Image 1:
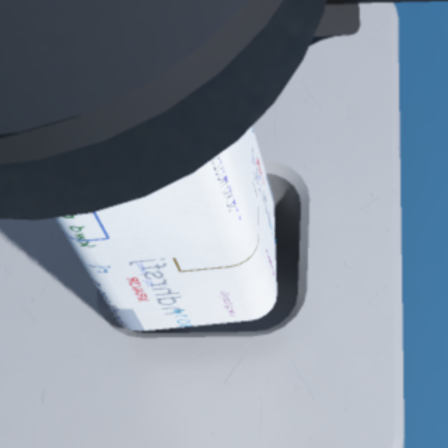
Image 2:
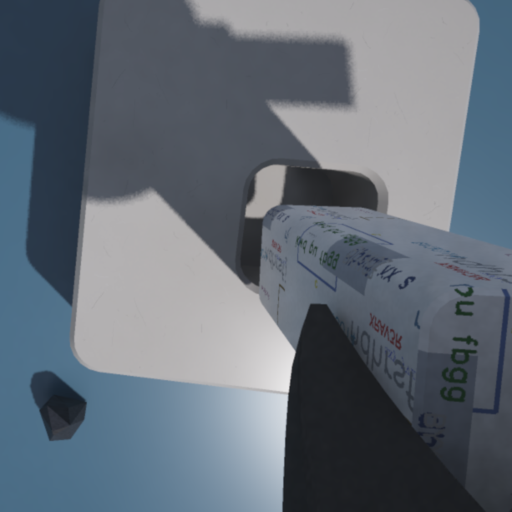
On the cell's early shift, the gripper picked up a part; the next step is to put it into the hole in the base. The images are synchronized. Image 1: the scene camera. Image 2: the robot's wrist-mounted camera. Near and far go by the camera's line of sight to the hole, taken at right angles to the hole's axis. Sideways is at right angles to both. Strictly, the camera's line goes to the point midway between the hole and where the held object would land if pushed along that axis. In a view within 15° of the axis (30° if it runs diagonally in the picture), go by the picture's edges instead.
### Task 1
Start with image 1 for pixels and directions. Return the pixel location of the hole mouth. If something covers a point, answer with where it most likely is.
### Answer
(205, 245)

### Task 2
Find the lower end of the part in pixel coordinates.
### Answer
(196, 255)

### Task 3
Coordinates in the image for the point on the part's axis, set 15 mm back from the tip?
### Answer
(179, 217)

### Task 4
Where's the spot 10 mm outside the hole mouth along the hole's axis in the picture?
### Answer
(198, 219)

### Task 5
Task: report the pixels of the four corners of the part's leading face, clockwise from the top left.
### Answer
(123, 199), (270, 184), (274, 316), (118, 331)

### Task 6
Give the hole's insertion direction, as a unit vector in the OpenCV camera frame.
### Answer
[-0.01, 0.50, 0.87]

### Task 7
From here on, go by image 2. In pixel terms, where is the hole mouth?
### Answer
(310, 231)

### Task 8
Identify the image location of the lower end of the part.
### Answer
(317, 260)

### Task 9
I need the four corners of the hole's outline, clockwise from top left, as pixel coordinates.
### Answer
(253, 162), (385, 174), (367, 300), (238, 286)

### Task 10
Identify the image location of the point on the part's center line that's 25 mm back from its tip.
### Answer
(352, 284)

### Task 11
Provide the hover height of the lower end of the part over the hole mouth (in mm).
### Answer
8

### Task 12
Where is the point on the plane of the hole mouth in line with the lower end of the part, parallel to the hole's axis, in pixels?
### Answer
(306, 254)

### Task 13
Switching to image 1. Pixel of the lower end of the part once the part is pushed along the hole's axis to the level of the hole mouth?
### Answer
(202, 275)

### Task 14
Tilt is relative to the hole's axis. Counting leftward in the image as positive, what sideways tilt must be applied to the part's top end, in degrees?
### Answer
-3°

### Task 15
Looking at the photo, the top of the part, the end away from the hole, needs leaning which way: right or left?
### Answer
right

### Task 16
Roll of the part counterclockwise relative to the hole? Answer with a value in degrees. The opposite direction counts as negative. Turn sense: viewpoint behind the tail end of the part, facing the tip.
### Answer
4

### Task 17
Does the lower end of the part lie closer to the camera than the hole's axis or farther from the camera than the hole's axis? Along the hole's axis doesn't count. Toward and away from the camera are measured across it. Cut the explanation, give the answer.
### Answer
closer

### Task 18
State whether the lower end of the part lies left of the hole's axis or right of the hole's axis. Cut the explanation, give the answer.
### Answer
left

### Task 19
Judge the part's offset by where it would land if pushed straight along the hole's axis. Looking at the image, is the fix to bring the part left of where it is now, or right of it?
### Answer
The fix is to bring it right.

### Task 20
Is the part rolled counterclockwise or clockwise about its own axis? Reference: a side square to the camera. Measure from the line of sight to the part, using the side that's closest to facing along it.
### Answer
clockwise
